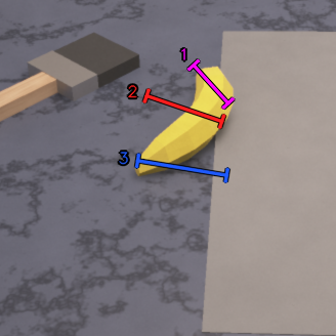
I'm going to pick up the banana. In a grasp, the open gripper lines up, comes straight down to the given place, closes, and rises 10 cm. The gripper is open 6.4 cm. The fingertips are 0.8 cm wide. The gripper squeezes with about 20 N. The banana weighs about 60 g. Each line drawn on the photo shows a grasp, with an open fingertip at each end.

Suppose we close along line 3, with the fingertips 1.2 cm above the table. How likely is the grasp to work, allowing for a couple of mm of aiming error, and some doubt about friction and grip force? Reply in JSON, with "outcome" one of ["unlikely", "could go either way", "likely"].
{"outcome": "unlikely"}
